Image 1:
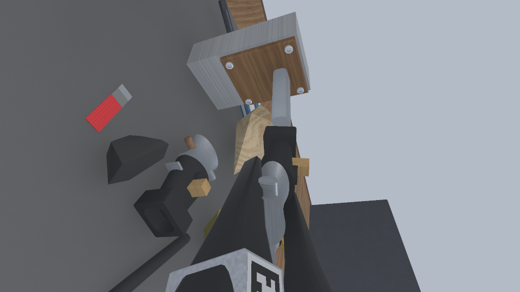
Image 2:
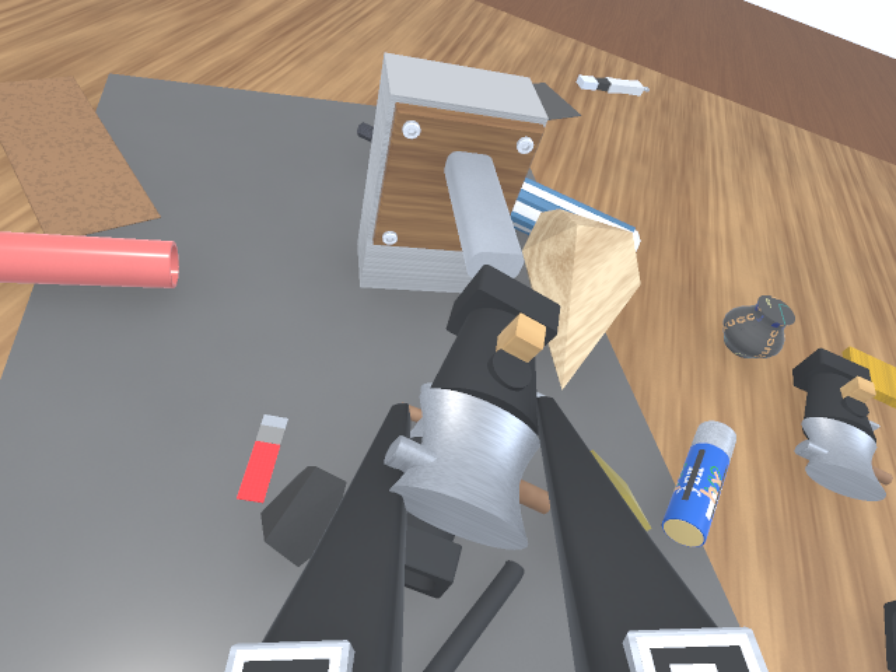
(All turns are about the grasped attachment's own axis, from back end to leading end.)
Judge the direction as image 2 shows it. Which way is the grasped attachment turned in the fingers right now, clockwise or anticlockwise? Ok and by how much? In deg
Clockwise, 30.7 degrees

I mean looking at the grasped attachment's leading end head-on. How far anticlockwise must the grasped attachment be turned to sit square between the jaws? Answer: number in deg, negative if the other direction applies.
-30.7

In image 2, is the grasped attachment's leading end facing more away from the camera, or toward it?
Away

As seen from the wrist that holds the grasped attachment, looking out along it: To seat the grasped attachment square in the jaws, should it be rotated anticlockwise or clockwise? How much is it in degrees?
Anticlockwise, 30.7 degrees

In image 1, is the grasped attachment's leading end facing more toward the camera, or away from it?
Away

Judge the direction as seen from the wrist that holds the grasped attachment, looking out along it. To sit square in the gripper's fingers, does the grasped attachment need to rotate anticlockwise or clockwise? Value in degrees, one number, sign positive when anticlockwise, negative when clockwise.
+30.7
